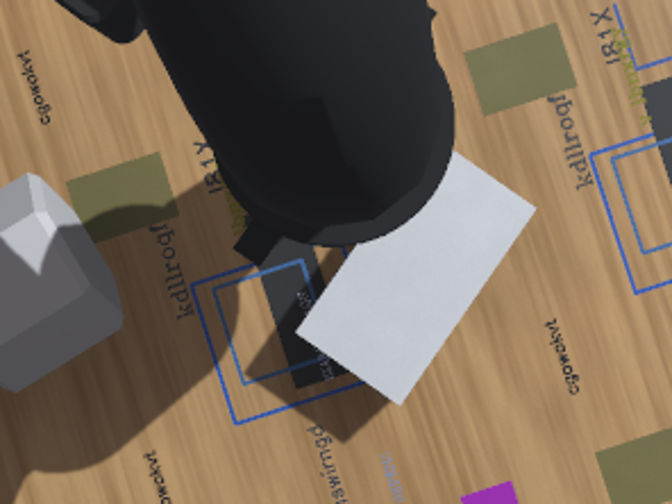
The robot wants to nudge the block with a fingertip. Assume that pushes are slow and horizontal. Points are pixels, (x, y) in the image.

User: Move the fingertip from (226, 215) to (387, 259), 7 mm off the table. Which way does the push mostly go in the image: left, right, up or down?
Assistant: right

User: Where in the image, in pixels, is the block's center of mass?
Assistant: (415, 268)

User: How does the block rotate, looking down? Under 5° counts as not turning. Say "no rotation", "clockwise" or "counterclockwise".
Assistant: no rotation
